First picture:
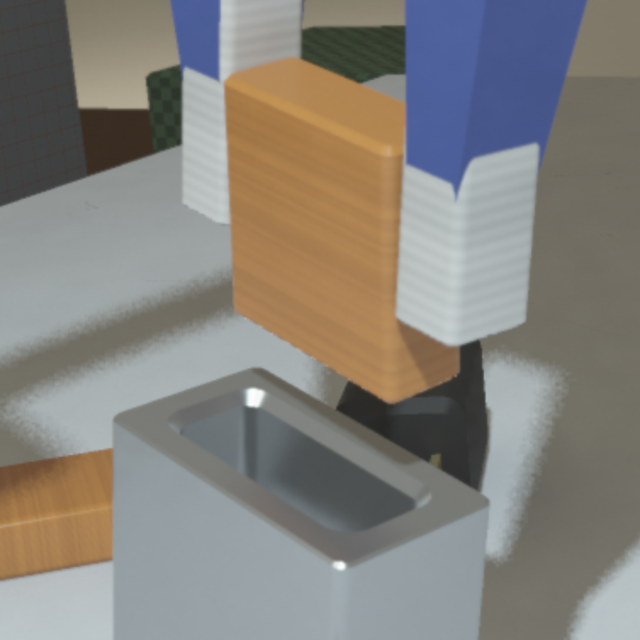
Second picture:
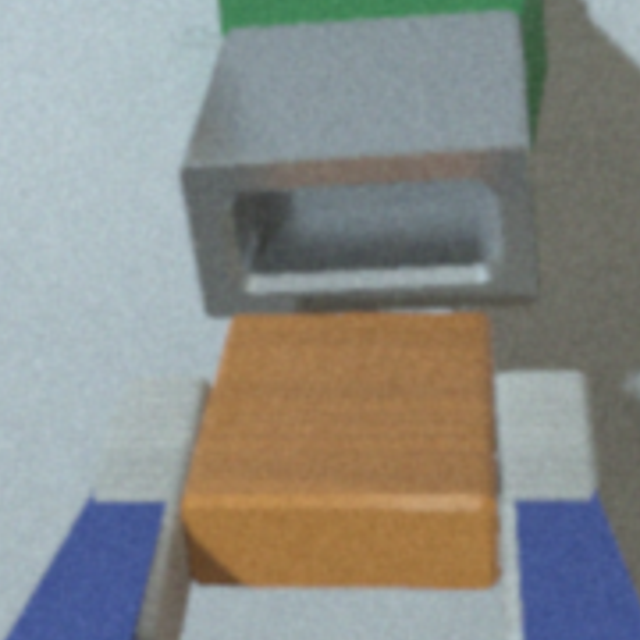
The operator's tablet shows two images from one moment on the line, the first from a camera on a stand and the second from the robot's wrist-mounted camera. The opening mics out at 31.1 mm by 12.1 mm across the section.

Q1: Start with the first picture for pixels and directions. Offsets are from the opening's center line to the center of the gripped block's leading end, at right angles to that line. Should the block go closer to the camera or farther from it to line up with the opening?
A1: Closer

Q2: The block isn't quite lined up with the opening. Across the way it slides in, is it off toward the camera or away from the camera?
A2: away

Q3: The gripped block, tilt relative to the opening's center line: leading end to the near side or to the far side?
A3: far side

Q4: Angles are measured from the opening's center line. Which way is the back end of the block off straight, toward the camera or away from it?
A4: Toward the camera, by 3°.

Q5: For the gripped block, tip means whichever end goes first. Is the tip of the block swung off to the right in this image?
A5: Yes.

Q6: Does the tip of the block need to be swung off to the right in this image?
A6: No.

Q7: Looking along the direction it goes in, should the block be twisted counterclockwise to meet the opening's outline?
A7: Yes.

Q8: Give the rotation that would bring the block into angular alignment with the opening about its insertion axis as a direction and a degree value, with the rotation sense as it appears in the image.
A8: anticlockwise 3 deg
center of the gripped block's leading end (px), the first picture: (342, 344)
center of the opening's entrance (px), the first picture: (295, 455)
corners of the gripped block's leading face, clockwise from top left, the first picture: (239, 313), (300, 291), (454, 377), (391, 404)
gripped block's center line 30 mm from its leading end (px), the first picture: (338, 101)
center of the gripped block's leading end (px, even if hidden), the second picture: (361, 350)
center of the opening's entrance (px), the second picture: (360, 237)
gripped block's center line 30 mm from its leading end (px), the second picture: (340, 545)
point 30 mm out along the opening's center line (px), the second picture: (339, 416)
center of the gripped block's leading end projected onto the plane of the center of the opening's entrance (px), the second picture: (368, 282)
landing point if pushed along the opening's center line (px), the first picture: (338, 438)
